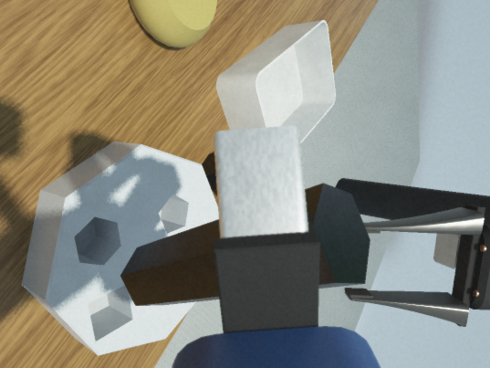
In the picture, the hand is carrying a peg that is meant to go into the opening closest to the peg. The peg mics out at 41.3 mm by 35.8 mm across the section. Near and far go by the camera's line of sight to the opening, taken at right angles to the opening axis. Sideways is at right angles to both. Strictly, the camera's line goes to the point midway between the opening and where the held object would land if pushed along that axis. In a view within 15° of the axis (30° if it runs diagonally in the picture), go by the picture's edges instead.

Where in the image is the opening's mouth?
[99, 241]
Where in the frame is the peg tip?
[151, 276]
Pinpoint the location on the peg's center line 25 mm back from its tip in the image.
[173, 271]
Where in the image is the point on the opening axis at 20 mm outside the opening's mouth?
[113, 247]
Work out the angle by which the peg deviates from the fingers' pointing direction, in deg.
57
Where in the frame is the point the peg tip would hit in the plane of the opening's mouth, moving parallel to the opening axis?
[86, 247]
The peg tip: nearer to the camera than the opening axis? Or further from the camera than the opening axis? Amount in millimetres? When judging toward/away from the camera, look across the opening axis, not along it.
8 mm nearer
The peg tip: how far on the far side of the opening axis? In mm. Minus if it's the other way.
-8
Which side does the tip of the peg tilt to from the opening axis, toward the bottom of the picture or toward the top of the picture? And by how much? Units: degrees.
18 deg down
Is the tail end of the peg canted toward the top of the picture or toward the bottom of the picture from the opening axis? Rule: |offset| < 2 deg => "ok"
up
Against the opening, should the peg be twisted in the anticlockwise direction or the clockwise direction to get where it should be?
clockwise
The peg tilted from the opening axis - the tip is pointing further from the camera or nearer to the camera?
further
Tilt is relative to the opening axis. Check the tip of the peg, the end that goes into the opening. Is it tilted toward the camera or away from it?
Away from it
